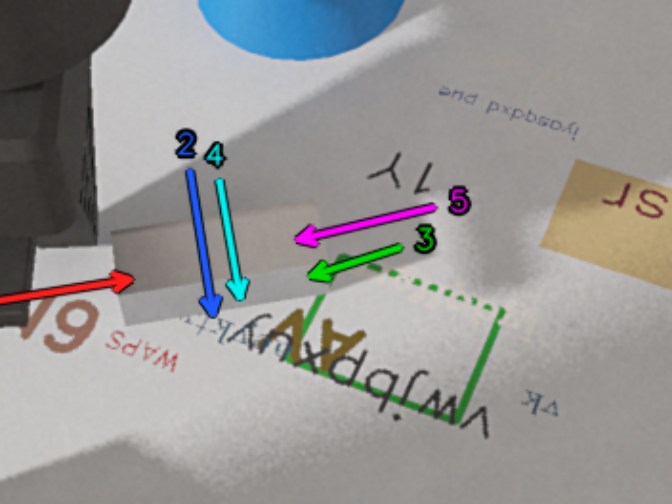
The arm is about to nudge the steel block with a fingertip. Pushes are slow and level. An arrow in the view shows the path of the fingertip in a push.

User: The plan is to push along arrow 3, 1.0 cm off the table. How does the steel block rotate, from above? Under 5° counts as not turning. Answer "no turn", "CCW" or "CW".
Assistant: CW
